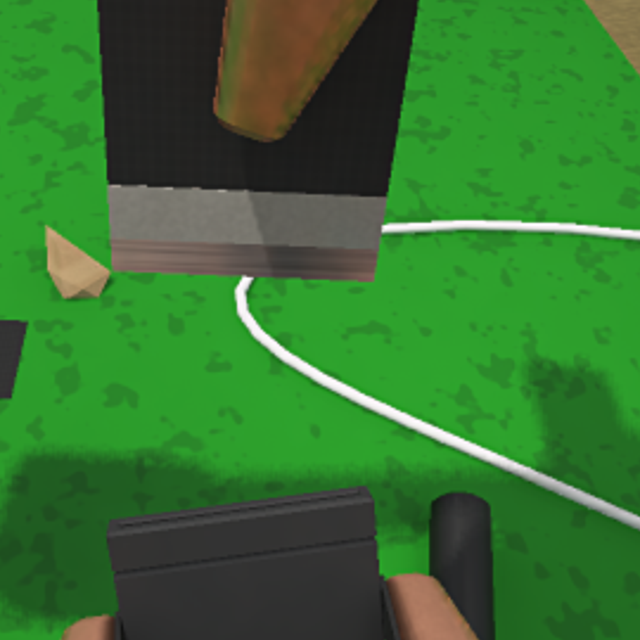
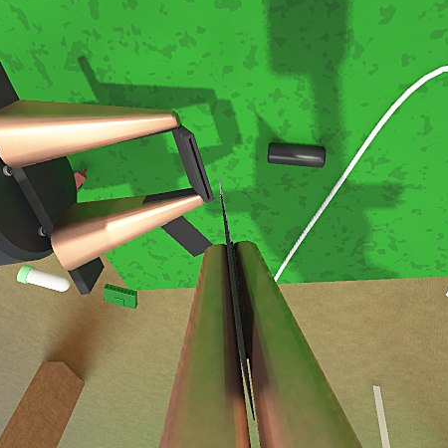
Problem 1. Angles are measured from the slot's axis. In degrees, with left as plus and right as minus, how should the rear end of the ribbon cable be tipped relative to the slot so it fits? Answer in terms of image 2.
-18°

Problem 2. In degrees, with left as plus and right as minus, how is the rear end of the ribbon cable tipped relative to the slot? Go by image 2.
+18°

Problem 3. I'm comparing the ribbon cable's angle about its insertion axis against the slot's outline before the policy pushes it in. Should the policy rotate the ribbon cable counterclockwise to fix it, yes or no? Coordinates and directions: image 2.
Yes.

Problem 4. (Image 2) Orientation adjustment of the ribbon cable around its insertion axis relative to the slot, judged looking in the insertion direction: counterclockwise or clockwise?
counterclockwise

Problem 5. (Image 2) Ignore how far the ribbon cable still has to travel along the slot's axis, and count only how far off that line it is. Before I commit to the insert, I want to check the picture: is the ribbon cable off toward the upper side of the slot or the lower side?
It's off toward the lower side in the picture.

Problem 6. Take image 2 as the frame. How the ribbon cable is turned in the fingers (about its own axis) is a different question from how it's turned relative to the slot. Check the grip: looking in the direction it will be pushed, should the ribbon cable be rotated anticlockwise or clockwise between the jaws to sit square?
It should be rotated clockwise between the jaws.

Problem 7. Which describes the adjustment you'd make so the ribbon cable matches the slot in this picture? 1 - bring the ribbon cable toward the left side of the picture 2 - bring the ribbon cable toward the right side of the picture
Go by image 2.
2

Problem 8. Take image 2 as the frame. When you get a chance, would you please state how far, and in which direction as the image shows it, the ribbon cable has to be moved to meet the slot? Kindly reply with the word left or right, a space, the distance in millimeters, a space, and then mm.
right 1.0 mm

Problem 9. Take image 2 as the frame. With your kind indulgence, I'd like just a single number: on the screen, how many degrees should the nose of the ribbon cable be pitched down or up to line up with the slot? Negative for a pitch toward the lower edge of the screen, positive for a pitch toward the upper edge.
-13°
